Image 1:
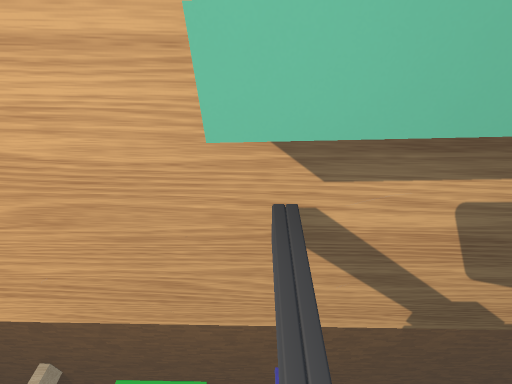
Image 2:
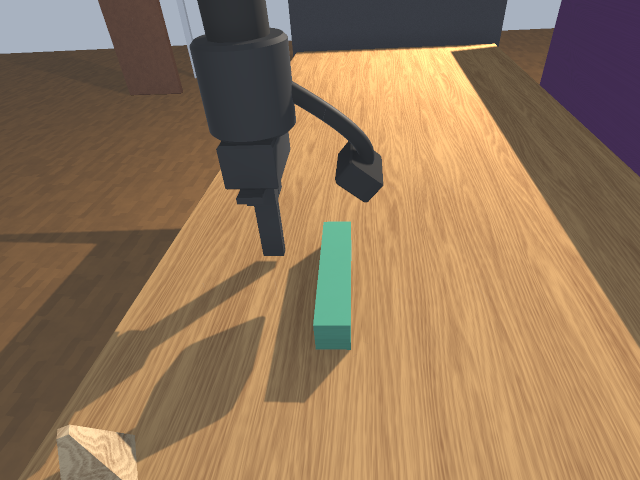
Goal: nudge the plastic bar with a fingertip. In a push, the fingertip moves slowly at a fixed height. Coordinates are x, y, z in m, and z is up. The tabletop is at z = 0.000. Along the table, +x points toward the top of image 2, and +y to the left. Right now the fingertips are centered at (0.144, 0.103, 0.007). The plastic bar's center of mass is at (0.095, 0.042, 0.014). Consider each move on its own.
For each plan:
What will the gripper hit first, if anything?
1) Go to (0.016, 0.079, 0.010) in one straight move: Nothing
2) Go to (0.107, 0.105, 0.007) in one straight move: Nothing
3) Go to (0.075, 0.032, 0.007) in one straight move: The plastic bar
